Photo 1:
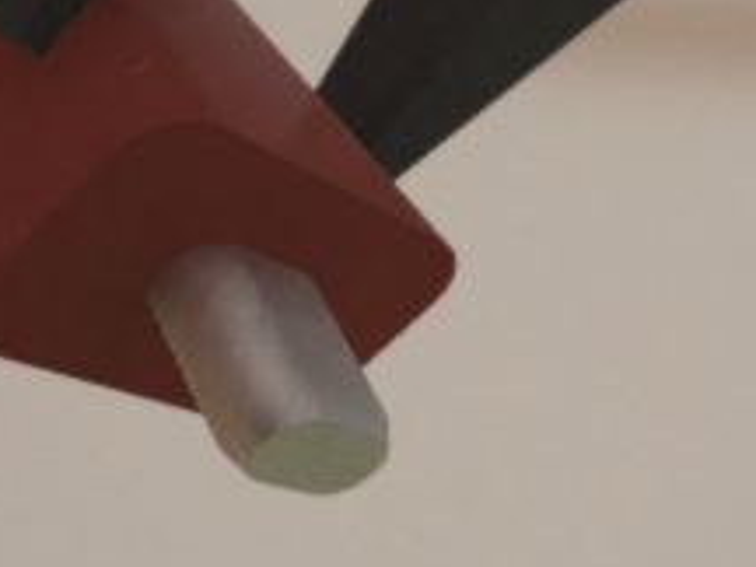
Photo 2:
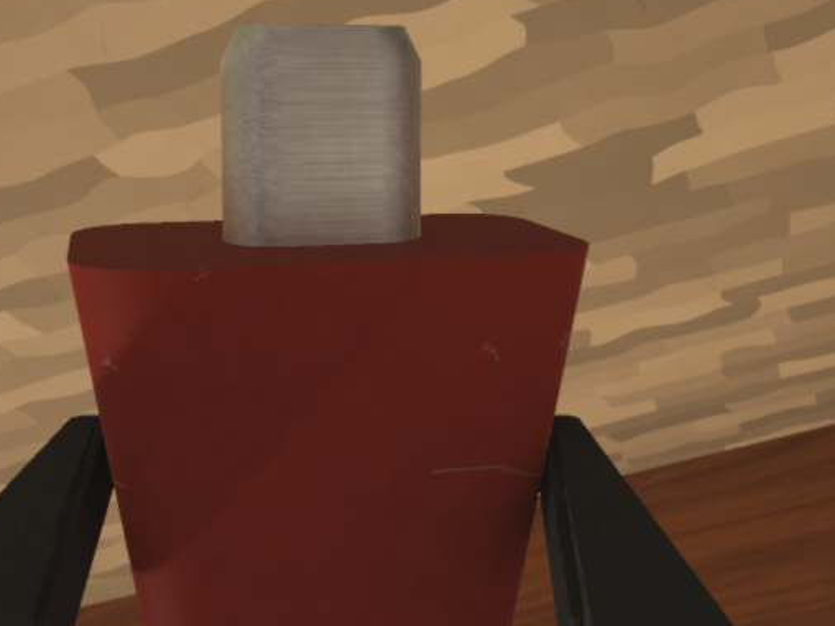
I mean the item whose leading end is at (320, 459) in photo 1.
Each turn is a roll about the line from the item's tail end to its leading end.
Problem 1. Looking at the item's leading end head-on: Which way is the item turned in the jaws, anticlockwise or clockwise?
Anticlockwise
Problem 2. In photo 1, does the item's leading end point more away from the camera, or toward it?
Toward
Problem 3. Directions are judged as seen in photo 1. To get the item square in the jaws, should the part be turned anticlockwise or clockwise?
Clockwise
